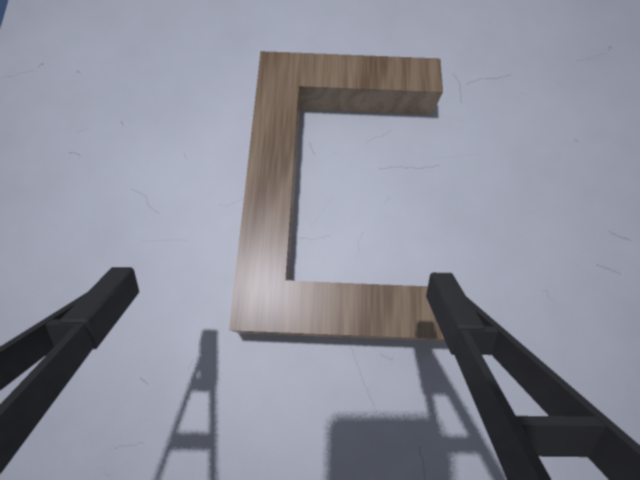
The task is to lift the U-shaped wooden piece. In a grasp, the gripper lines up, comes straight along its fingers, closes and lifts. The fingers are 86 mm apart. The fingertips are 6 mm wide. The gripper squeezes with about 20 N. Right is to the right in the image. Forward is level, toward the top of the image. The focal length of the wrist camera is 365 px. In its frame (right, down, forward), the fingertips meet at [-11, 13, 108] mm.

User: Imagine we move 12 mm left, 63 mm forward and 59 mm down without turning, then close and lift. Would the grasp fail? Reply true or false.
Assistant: false

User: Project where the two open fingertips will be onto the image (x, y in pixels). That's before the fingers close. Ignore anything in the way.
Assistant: [188, 179] and [359, 182]

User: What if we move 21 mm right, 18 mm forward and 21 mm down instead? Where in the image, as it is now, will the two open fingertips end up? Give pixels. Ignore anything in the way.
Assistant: [230, 242] and [463, 247]

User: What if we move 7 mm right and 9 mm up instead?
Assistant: [148, 273] and [462, 278]
